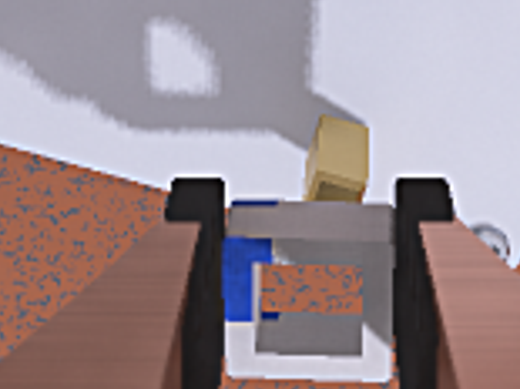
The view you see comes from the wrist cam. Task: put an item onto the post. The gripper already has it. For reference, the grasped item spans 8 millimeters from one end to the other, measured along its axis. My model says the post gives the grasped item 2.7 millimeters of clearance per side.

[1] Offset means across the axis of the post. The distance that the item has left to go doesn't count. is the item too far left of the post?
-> yes
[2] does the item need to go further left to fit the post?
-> no
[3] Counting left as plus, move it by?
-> -2 mm
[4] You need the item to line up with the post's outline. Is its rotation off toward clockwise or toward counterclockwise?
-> It's off toward counterclockwise.
